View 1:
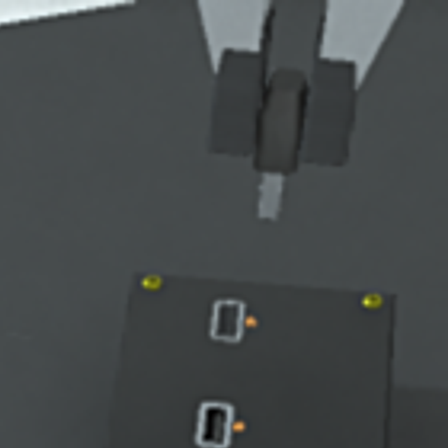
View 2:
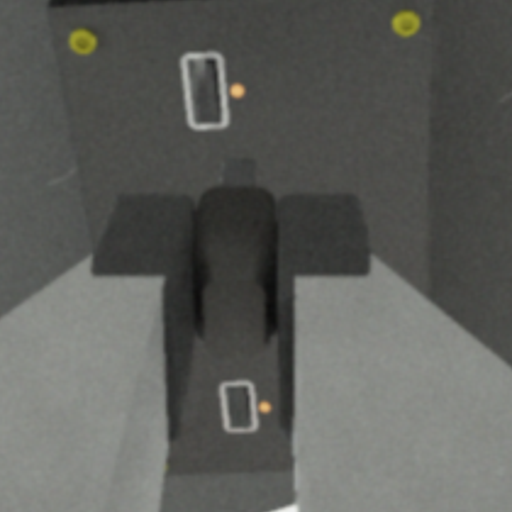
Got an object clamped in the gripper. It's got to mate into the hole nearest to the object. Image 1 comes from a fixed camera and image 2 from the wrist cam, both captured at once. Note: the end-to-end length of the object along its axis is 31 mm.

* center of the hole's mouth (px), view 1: (227, 320)
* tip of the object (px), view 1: (270, 205)
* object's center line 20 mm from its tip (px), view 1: (281, 125)
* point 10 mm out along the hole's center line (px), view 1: (231, 287)
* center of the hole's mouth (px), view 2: (205, 91)
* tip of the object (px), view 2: (239, 196)
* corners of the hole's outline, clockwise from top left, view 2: (185, 58), (217, 56), (224, 123), (193, 125)
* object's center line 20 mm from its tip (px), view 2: (236, 269)
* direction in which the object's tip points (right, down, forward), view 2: [-0.01, -0.43, 0.90]
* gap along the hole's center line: 33.7 mm
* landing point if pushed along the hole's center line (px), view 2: (243, 85)
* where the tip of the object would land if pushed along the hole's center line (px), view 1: (255, 320)
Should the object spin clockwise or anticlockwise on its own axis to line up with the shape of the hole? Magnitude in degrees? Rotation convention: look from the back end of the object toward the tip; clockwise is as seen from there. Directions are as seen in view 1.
3 deg anticlockwise
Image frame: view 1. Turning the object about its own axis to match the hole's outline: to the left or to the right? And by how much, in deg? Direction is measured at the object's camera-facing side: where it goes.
3 deg right
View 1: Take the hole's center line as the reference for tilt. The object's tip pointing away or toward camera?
toward
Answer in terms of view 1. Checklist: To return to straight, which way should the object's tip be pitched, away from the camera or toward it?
The tip should be pitched 7° away from the camera.
